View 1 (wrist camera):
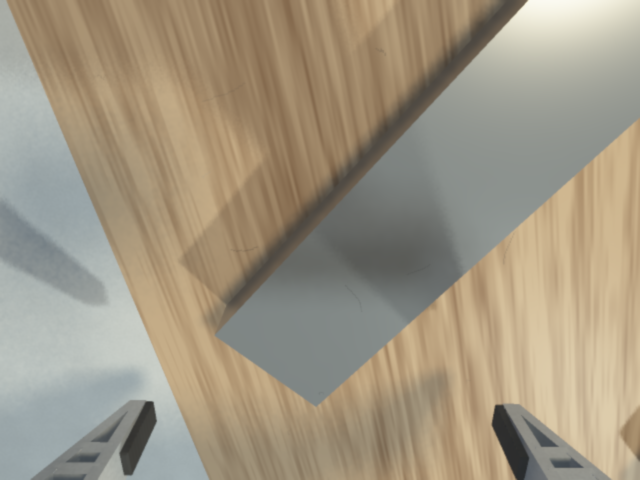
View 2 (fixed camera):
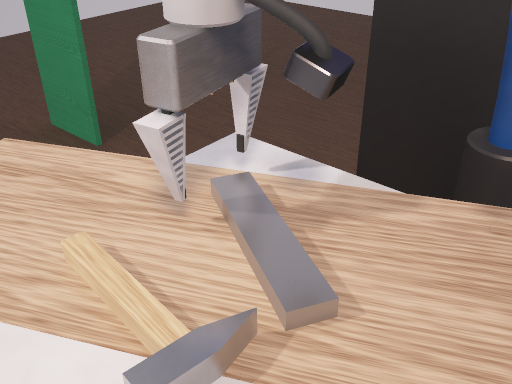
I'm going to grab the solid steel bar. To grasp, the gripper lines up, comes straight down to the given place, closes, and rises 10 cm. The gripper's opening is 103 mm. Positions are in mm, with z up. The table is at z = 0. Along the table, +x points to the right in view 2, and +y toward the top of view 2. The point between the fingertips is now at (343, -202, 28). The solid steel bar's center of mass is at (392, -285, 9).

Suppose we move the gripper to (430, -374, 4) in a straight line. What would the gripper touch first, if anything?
The hammer
